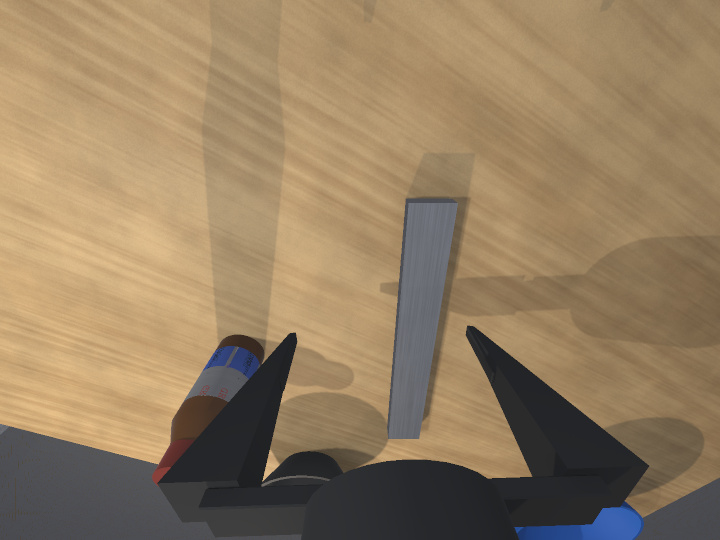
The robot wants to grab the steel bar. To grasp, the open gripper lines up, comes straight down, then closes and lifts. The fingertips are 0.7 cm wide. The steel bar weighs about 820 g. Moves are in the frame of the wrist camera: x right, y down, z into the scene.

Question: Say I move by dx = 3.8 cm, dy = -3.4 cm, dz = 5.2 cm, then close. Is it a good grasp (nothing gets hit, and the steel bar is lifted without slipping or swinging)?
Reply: No.

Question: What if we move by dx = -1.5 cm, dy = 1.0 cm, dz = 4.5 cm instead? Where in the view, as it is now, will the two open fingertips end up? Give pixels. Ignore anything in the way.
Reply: [289, 335] and [423, 330]

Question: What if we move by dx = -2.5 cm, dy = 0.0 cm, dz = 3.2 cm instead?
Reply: [272, 326] and [414, 320]

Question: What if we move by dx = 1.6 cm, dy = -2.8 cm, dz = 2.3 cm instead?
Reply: [327, 287] and [476, 281]

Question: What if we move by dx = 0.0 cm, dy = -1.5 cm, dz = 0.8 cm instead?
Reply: [299, 310] and [461, 303]

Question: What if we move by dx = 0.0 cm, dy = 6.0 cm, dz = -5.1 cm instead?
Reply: [270, 504] and [510, 495]

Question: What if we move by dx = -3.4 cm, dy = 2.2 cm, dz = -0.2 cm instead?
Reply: [238, 374] and [409, 367]

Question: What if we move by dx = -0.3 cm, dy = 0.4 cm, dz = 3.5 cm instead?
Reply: [303, 330] and [444, 324]

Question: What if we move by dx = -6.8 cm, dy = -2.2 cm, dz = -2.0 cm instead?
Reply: [161, 304] and [352, 297]
